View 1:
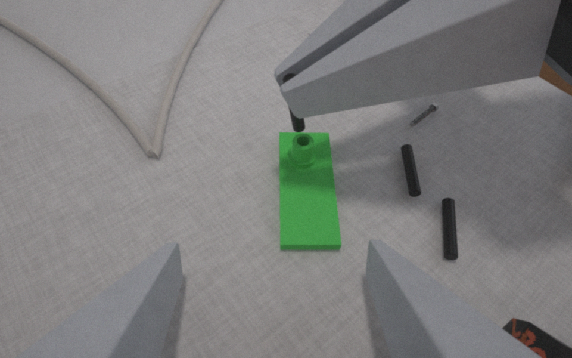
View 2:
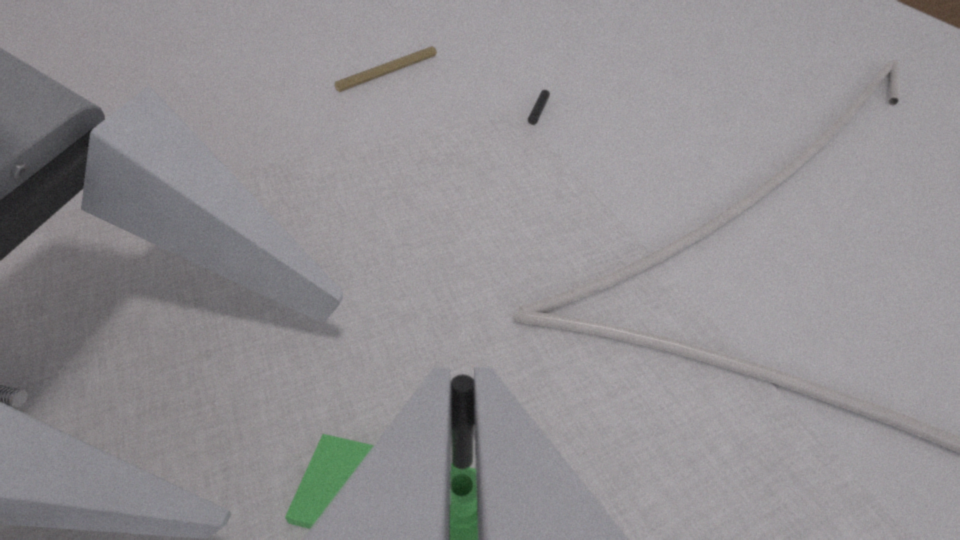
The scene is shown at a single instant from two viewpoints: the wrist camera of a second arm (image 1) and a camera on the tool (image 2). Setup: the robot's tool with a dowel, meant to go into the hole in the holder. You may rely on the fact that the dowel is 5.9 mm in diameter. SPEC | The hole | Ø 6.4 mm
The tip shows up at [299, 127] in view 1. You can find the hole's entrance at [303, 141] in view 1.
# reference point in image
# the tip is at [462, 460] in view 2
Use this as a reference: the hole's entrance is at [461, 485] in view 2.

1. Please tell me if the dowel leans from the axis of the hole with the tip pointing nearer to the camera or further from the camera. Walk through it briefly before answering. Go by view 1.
Tip at [299, 127]
30 mm back along its center line: [290, 78]
If it were straight, that would be at [304, 76]
The difference has a component of 3.0 px nearer to the camera
At about 1.63 px/mm, that's 3.0 / 1.63 = 1.8 mm
Its upper end leans asin(1.8 / 30) = 3° that way, so its tip points further from the camera
Answer: further
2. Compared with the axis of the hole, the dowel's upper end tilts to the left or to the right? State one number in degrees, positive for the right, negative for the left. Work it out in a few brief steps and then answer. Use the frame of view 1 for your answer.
Tip at [299, 127]
30 mm back along its center line: [290, 78]
If it were straight, that would be at [304, 76]
The difference has a component of 13.7 px to the left
At about 2.49 px/mm, that's 13.7 / 2.49 = 5.5 mm
Its upper end leans asin(5.5 / 30) = 11° that way, so its tip points to the right
Answer: -11
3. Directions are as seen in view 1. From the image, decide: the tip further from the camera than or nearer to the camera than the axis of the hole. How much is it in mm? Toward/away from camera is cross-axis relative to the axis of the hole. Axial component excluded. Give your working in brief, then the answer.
View 1: tip at [299, 127], hole at [303, 141]
View 2: tip at [462, 460], hole at [461, 485]
Let g be the gap along the axis, d the offset away from view 1's camera, and s the offset to the right in view 1
s ≈ -2.6 mm
In view 1 it looks 5.8 mm out along the axis: 0.66 g + 0.75 d + 0.01 s = 5.8
In view 2 it looks 0.3 mm across the axis (right is positive): 0.93 d - 0.37 s = 0.3
Solving: g = 9.6 mm, d = -0.7 mm
Answer: nearer, 0.7 mm
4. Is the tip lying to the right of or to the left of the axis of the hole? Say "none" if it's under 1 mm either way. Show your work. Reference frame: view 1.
Tip at [299, 127], hole at [303, 141]
Gap along the axis ≈ 9.7 mm
Pushed straight in, it lands at [297, 141]
Its miss has a component of 5.3 px to the left
Scale that way ≈ 2.04 px/mm
Offset = 5.3 / 2.04 = 2.6 mm
Answer: left
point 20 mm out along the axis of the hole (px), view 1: [306, 111]
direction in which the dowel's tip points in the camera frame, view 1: [0.15, 0.54, 0.83]
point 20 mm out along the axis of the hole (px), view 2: [461, 452]
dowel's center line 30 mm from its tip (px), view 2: [462, 383]
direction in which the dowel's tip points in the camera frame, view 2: [-0.02, 0.81, 0.58]
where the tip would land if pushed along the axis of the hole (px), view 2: [462, 475]
